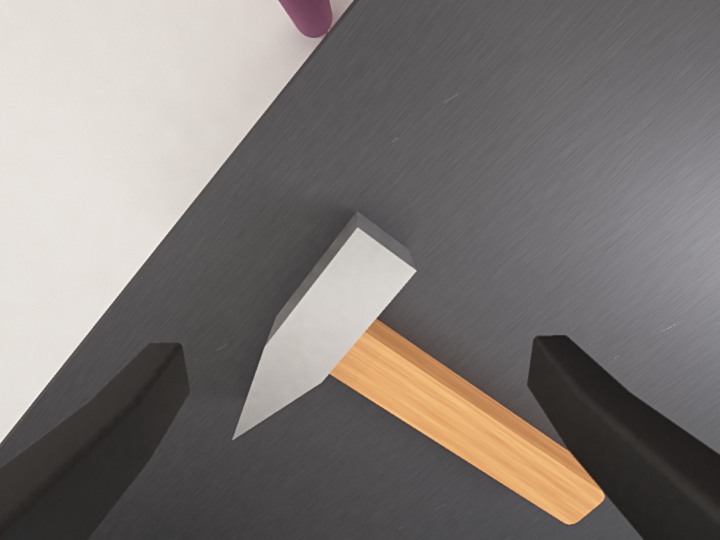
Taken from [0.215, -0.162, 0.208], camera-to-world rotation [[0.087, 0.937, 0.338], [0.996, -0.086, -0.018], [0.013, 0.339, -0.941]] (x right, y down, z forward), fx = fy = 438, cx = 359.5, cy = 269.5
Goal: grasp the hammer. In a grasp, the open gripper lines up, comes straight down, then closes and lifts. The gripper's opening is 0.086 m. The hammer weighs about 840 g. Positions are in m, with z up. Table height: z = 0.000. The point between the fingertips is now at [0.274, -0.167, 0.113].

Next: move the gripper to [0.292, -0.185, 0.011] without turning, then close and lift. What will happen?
It swings in the fingers, since they grip too far from its center of mass.

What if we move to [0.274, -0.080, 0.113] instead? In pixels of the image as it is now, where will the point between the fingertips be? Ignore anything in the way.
[707, 337]

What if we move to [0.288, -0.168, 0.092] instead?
[357, 368]
